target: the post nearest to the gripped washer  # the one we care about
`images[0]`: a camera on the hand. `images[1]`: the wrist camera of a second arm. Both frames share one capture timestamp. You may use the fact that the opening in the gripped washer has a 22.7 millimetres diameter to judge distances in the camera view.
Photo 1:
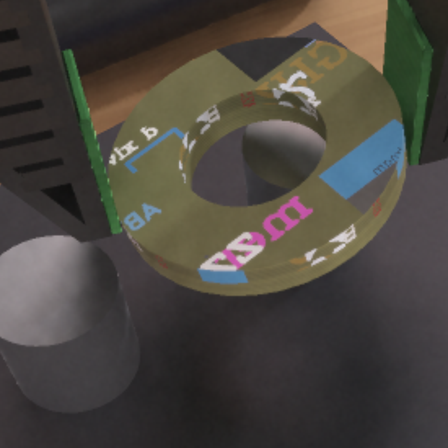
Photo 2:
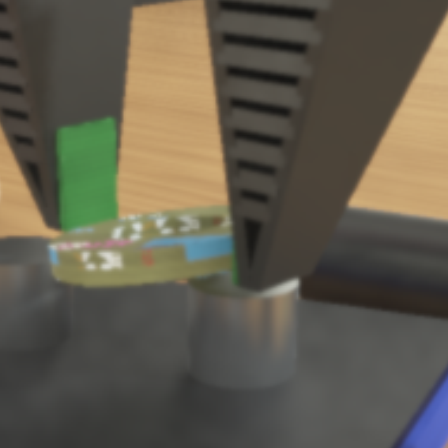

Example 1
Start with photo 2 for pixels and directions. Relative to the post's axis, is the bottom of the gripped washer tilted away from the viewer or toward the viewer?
Toward
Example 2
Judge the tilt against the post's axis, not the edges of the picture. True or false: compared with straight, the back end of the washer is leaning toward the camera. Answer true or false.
false
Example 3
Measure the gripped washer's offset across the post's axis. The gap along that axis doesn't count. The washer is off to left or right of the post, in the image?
Left
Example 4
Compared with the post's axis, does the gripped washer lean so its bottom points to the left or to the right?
Right
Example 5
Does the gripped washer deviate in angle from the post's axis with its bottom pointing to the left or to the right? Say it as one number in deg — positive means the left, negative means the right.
-8
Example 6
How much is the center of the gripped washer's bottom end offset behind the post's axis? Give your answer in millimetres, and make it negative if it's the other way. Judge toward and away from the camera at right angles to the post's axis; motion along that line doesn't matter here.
0.1
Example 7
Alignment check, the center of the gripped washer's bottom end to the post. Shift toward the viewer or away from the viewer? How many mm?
Toward, 0.1 mm
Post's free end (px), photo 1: (305, 143)
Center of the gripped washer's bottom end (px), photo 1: (261, 175)
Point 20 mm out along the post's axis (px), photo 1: (302, 32)
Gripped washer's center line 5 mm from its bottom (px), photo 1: (253, 151)
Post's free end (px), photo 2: (242, 280)
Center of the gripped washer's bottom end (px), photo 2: (172, 258)
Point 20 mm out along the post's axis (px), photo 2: (245, 176)
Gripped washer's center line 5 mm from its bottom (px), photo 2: (168, 232)
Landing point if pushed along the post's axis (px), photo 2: (172, 279)
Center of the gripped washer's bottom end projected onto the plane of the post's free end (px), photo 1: (263, 195)
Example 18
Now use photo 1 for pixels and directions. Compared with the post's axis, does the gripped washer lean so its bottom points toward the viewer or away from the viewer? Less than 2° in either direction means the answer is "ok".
Away
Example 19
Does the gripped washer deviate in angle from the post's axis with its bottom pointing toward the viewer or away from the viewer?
Away
